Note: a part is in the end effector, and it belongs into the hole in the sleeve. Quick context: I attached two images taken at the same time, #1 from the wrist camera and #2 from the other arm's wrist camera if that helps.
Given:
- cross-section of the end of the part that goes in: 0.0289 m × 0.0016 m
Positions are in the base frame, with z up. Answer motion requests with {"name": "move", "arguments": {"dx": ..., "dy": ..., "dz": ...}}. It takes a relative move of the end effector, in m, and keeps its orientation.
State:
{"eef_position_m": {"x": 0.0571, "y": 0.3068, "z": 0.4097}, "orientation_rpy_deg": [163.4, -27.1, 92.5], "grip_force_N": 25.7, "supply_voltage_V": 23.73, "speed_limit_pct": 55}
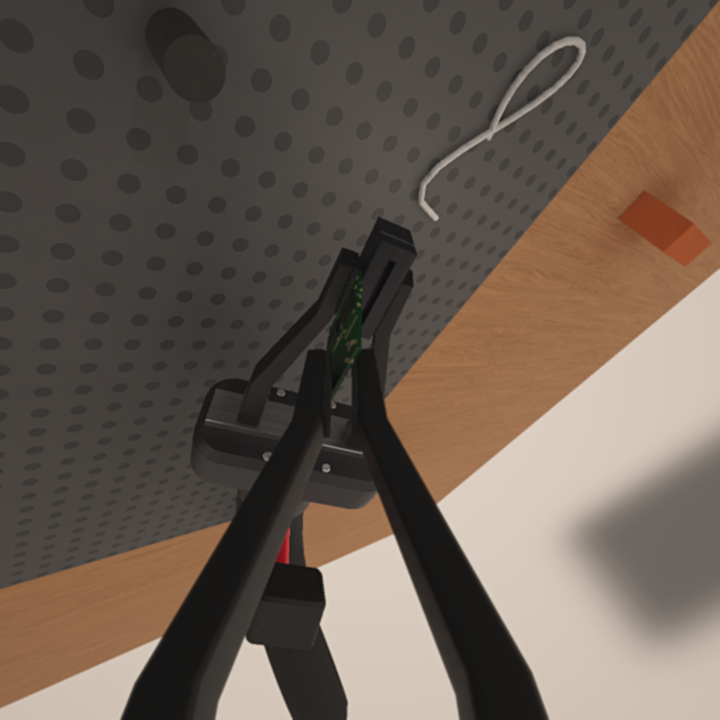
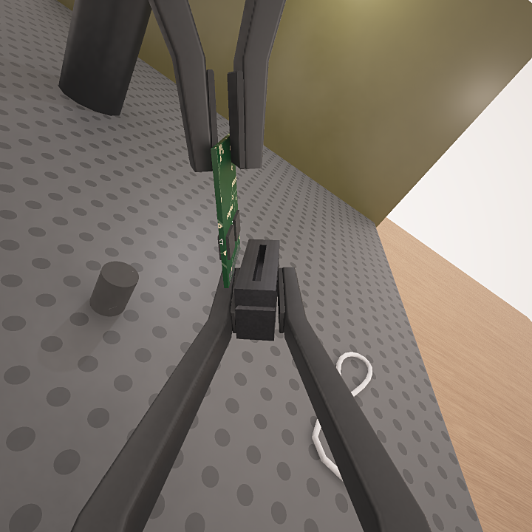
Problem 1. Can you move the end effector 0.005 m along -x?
{"name": "move", "arguments": {"dx": -0.0050, "dy": 0.0000, "dz": 0.0000}}
